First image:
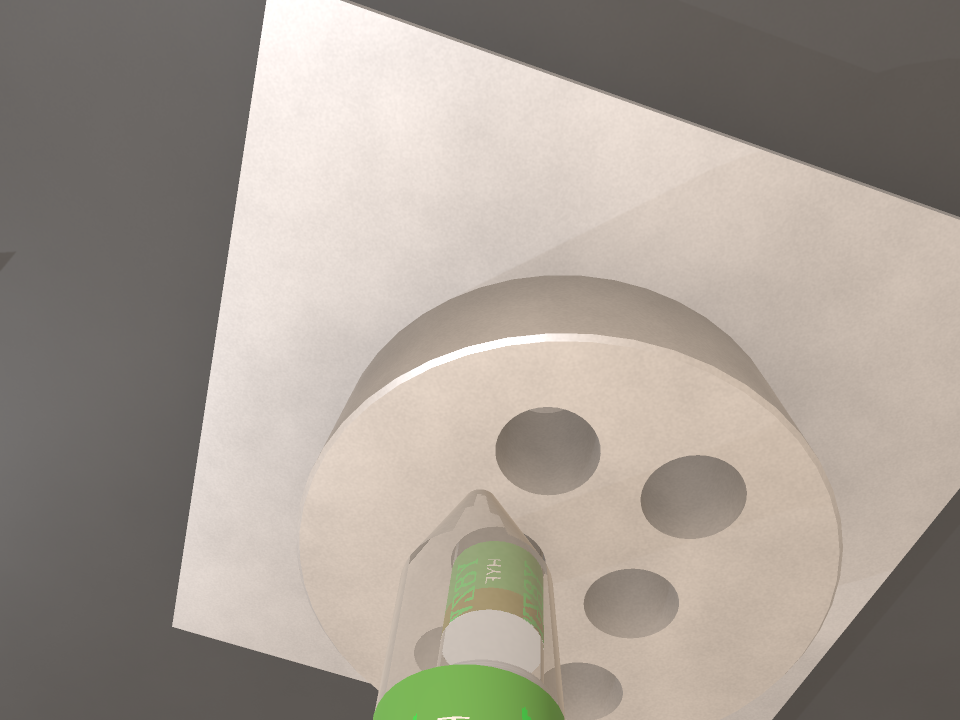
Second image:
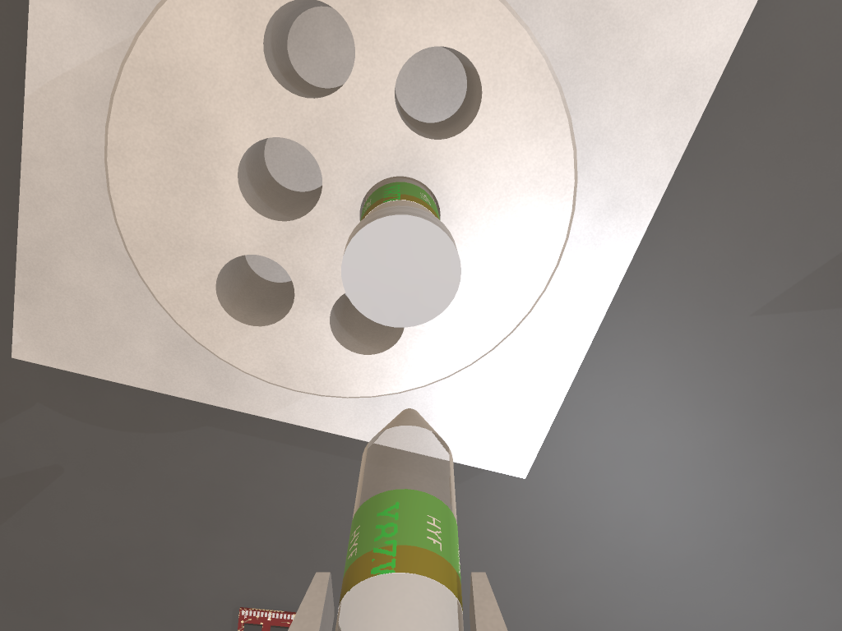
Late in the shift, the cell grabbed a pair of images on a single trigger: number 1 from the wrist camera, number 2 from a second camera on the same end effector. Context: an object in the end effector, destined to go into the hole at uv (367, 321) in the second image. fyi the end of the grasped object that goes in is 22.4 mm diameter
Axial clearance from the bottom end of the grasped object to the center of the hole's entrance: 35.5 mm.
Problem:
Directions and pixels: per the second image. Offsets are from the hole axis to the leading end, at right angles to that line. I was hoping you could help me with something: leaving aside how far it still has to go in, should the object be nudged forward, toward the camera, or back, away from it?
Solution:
forward
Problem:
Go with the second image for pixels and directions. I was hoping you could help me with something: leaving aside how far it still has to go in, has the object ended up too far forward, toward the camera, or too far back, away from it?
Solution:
back
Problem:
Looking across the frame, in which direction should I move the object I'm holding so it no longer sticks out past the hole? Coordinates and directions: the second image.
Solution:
To the left.
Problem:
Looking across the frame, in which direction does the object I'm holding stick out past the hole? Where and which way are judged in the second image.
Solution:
To the right.
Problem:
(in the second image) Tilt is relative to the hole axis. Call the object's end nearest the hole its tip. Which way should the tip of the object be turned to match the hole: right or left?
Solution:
Left
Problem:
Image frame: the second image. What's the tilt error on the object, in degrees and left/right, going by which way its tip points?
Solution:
3° right
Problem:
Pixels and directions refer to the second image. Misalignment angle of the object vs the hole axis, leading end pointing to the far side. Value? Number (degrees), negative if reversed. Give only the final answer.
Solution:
0
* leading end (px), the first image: [480, 502]
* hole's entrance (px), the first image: [547, 452]
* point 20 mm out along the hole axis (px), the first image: [548, 508]
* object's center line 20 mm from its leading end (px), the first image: [476, 588]
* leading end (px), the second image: [409, 417]
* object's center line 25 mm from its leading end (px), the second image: [406, 476]
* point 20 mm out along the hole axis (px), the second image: [364, 351]
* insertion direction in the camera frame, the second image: [-0.05, -0.42, 0.91]
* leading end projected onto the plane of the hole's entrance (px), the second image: [407, 356]
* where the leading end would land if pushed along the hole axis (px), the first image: [492, 402]
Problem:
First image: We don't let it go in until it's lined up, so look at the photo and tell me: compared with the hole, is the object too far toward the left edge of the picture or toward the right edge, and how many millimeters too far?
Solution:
Toward the left edge, 12.7 mm
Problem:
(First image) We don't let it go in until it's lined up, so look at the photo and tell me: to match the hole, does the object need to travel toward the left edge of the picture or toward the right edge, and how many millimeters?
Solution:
Toward the right edge, 12.7 mm
